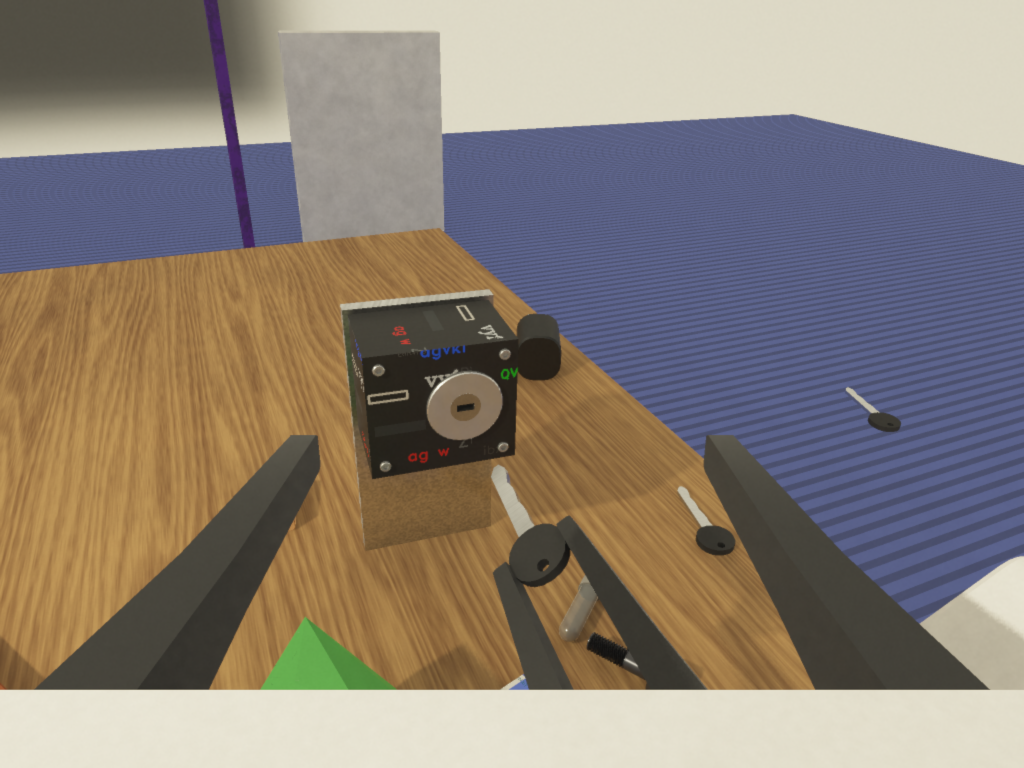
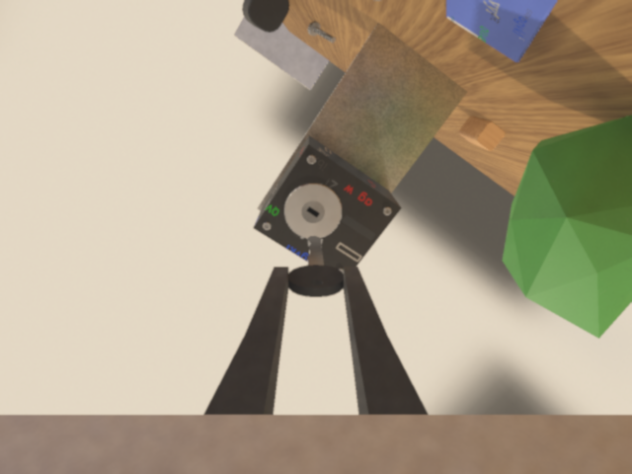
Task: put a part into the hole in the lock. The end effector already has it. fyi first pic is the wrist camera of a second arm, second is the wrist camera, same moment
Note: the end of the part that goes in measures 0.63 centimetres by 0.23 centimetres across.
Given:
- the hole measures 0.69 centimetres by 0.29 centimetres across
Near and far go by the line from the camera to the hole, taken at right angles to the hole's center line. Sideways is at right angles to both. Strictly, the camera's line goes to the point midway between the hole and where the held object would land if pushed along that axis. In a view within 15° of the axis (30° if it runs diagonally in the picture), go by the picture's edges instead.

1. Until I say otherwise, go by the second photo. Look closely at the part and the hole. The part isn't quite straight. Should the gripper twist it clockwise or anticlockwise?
clockwise
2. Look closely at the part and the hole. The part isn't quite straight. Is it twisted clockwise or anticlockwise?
anticlockwise
